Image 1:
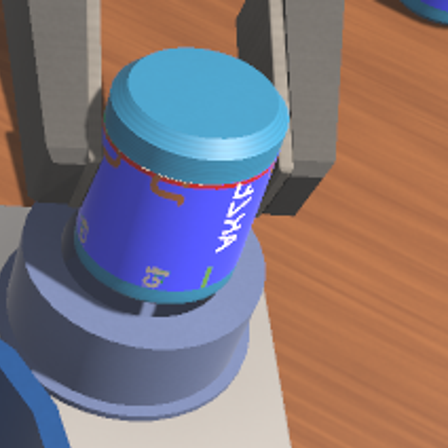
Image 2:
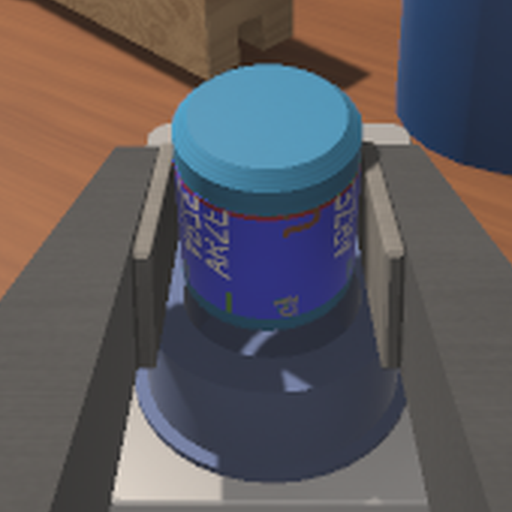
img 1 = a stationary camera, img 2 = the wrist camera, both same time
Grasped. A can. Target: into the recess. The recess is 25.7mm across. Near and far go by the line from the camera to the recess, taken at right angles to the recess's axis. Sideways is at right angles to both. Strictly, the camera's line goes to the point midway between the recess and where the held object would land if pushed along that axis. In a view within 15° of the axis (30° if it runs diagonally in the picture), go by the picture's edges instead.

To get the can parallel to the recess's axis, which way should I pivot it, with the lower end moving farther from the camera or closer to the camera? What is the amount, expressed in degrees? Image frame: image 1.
6° farther

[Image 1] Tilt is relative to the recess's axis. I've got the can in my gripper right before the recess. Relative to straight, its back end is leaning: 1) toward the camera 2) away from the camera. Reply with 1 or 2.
2

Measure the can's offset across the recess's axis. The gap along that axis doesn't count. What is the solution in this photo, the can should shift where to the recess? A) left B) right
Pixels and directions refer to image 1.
A

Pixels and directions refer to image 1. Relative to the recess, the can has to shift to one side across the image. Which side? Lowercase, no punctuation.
left

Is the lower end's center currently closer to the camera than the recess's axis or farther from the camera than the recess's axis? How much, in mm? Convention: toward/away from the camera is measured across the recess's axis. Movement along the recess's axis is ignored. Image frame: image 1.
2 mm closer

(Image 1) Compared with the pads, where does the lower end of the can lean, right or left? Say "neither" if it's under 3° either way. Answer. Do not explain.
neither

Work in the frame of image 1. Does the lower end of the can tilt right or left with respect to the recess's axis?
right

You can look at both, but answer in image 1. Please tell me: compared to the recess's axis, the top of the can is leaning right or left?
left
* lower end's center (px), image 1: [151, 257]
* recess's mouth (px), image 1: [143, 253]
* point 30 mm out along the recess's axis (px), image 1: [197, 105]
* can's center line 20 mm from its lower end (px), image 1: [184, 151]
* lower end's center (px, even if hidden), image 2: [268, 271]
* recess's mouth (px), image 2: [272, 291]
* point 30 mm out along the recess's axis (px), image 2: [271, 119]
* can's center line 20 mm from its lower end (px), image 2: [267, 171]
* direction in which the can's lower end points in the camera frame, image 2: [0.01, 0.77, 0.64]
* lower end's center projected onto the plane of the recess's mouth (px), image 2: [268, 280]
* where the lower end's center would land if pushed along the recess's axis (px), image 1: [148, 264]

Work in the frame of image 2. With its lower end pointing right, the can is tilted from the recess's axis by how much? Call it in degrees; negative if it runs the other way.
0
